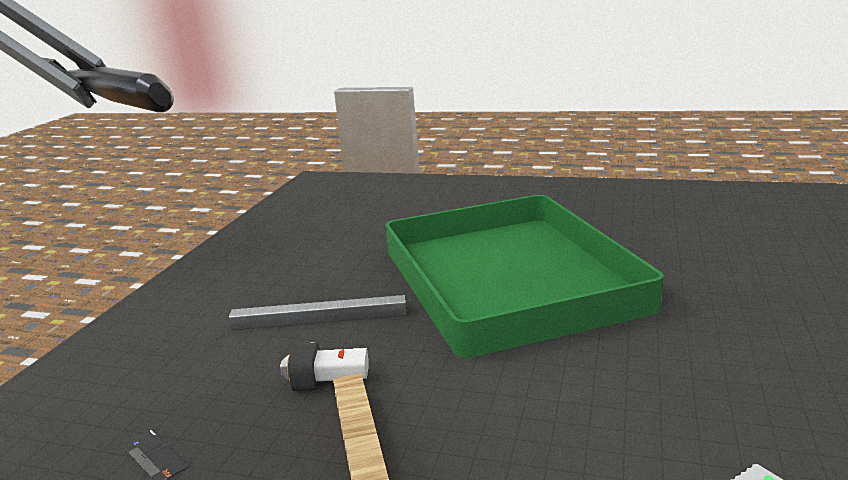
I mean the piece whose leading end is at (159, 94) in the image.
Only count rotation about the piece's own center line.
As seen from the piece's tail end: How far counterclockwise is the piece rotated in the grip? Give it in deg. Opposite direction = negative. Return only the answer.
1

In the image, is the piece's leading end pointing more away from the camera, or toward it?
Toward
